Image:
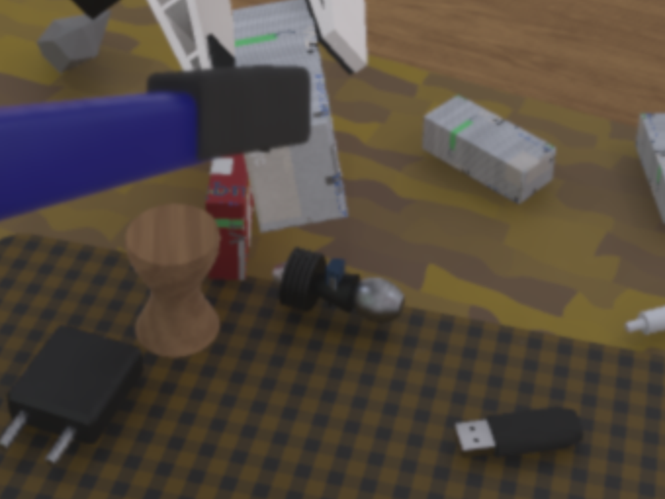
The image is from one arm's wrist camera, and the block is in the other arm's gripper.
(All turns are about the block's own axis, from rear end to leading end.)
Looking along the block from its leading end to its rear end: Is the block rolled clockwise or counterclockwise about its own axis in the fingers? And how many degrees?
Clockwise, 27 degrees
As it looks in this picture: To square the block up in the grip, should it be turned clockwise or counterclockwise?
Counterclockwise
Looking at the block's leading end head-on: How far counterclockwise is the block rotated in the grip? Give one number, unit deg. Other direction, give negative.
-27
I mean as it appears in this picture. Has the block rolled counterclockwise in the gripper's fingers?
No
